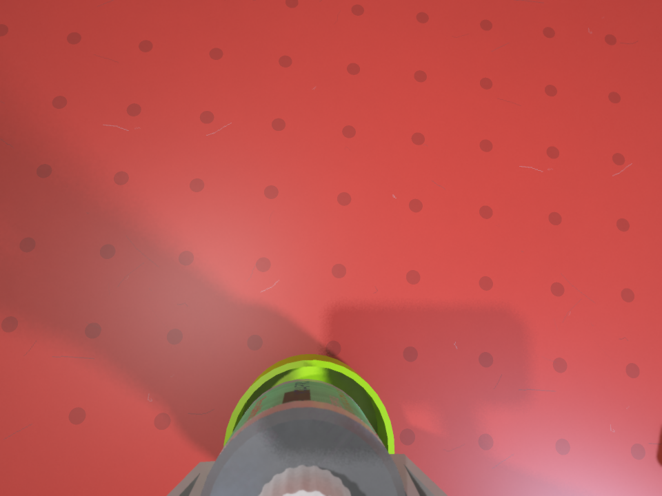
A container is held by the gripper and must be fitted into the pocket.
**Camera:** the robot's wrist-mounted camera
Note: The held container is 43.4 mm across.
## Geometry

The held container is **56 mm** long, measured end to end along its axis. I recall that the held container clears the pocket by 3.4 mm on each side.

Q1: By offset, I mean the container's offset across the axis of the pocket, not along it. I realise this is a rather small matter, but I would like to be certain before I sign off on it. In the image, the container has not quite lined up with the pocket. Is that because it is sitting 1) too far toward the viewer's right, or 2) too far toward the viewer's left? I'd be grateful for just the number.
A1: 2

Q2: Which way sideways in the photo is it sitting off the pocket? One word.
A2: left

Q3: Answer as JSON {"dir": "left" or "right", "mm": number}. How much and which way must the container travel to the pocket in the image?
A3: {"dir": "right", "mm": 2}
